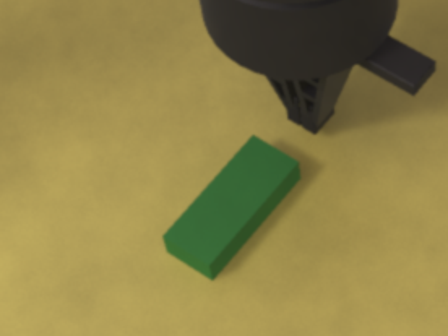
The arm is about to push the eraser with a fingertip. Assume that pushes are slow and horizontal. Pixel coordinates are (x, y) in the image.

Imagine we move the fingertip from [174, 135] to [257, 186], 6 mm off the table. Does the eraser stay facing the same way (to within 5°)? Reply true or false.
false
